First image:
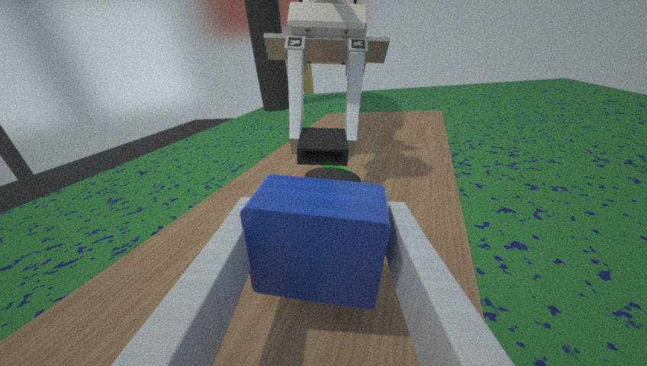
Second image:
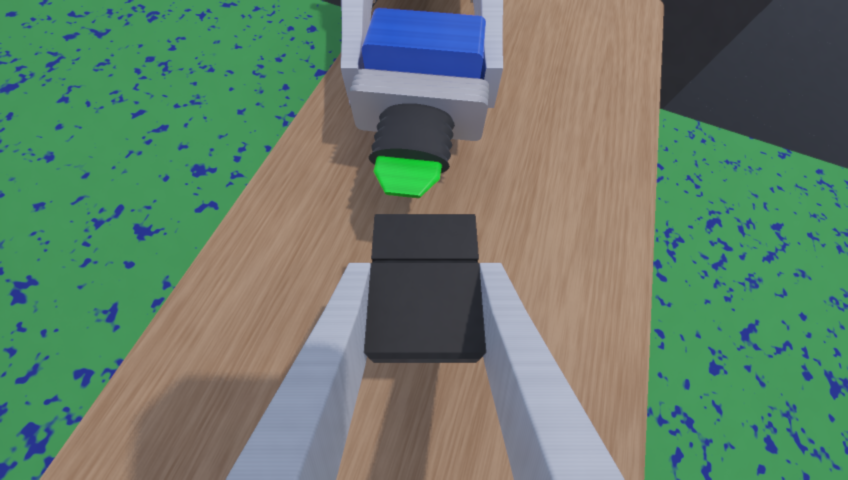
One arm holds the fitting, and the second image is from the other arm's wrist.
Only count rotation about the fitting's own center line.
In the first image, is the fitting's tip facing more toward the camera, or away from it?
Away
